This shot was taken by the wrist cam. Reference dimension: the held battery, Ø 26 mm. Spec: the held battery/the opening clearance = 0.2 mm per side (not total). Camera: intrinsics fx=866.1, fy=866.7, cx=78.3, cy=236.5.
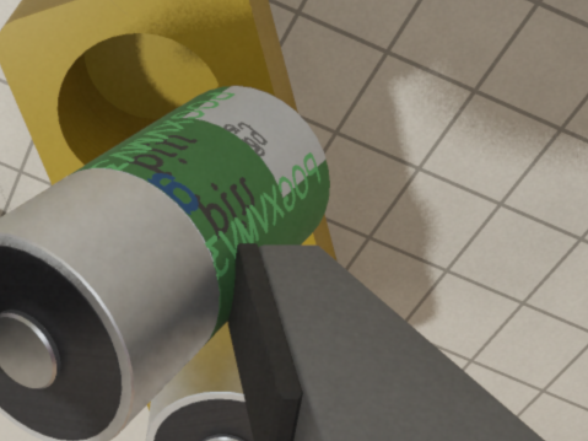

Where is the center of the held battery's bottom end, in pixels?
(244, 172)
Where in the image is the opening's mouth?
(139, 114)
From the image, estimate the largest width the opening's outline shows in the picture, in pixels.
167
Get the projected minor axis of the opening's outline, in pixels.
152
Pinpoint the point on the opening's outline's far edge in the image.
(133, 186)
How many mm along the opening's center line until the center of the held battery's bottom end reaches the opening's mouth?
12.3 mm
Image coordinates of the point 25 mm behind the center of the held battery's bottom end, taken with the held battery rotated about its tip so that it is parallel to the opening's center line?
(243, 270)
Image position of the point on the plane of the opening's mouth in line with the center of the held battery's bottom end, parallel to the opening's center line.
(244, 135)
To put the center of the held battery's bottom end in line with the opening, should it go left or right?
Left
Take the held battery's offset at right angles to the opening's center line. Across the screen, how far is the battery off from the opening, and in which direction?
16.7 mm to the right
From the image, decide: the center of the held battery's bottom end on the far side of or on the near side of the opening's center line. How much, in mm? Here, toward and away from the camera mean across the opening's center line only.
1.5 mm to the far side
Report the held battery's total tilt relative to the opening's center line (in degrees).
27
